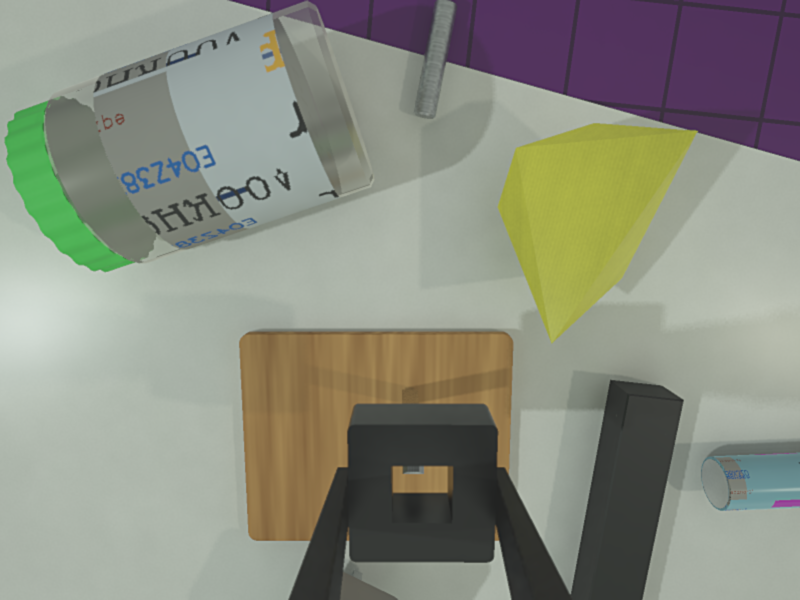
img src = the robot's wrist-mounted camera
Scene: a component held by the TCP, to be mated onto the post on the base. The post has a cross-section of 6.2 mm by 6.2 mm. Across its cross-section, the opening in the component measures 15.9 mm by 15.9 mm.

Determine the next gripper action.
It's lined up and straight, so guide it straight on.
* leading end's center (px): (420, 466)
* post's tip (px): (413, 466)
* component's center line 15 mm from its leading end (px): (422, 493)
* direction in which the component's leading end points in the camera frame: [0.00, -0.16, 0.99]
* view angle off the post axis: 26°
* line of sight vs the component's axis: 26°
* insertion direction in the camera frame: [0.00, -0.16, 0.99]
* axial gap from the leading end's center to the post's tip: 0.3 mm
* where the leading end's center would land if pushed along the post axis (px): (420, 466)
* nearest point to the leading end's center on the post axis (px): (413, 466)
